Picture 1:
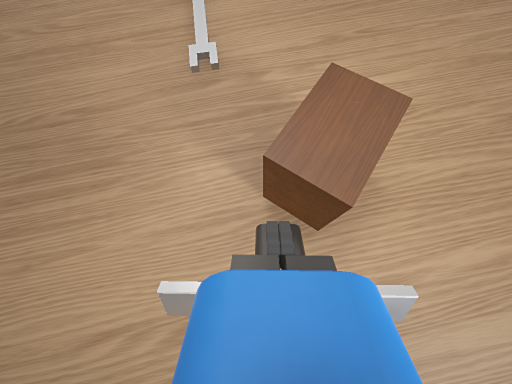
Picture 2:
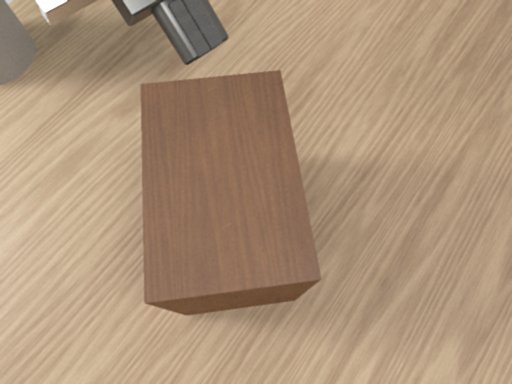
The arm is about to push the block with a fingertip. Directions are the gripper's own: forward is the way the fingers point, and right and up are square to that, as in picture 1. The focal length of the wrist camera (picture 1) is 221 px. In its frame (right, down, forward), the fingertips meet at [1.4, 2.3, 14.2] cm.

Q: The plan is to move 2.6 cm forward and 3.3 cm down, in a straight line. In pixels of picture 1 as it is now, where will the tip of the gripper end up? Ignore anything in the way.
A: [274, 237]

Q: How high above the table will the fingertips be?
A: 2.5 cm

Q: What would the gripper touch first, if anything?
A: Nothing

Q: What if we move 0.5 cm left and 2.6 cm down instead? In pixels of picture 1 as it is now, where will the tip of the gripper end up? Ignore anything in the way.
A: [269, 255]

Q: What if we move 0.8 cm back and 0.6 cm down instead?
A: [278, 244]

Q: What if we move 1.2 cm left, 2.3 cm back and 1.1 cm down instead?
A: [258, 270]

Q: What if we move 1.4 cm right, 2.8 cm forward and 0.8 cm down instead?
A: [293, 210]

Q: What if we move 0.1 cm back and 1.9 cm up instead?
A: [279, 205]

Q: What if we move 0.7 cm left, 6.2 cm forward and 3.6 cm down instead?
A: [265, 212]

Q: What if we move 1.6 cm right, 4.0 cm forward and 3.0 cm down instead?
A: [291, 222]
